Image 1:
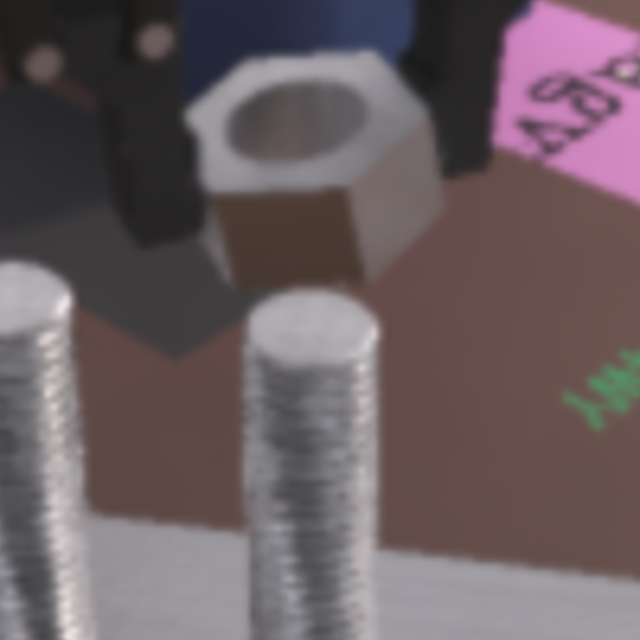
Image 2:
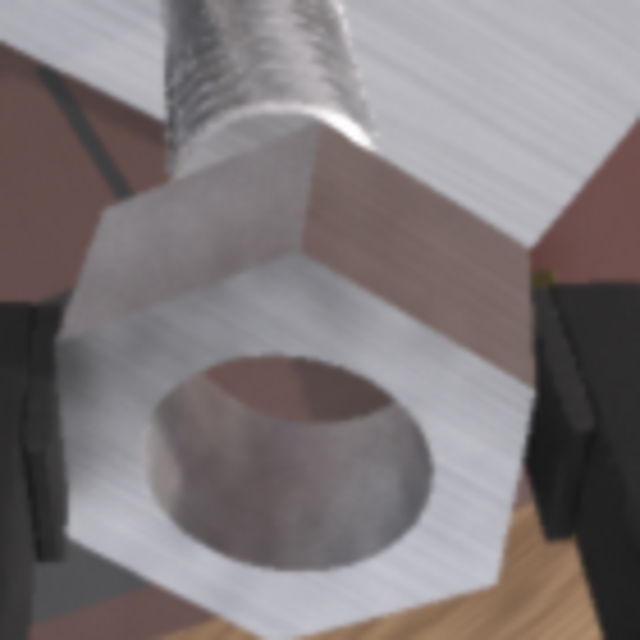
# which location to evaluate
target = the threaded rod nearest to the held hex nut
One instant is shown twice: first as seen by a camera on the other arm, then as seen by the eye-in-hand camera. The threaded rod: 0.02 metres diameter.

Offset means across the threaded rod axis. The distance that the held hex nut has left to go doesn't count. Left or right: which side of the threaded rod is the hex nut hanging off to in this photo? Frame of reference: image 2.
right

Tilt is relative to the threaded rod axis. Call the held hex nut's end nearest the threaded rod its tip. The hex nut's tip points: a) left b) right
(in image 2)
b

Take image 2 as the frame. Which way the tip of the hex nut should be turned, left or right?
It should be turned to the left.
